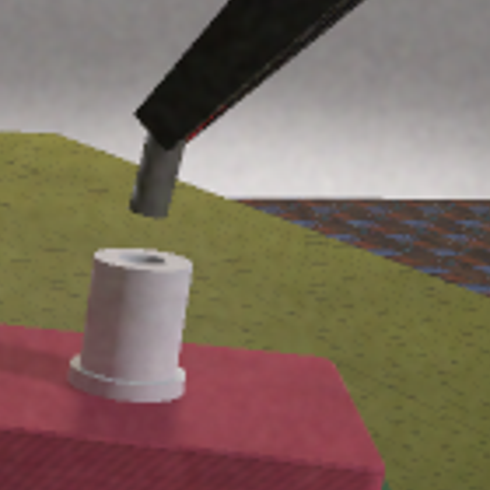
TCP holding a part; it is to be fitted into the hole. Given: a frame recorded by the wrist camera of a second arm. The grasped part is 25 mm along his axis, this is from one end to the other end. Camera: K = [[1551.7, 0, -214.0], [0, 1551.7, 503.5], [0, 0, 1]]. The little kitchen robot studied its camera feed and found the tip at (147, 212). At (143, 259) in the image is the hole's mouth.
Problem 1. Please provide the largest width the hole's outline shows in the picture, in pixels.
46
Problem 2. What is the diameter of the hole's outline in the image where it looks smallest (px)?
9
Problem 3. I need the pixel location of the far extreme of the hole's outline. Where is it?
(143, 254)
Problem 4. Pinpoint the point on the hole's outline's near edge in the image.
(142, 263)
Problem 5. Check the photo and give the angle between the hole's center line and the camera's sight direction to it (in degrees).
78
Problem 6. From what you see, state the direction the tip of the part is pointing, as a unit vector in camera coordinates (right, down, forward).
[-0.15, 0.90, 0.41]
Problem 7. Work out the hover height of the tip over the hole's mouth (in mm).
9.5
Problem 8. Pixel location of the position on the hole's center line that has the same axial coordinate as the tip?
(149, 213)
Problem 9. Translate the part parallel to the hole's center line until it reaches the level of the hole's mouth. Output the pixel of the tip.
(140, 258)
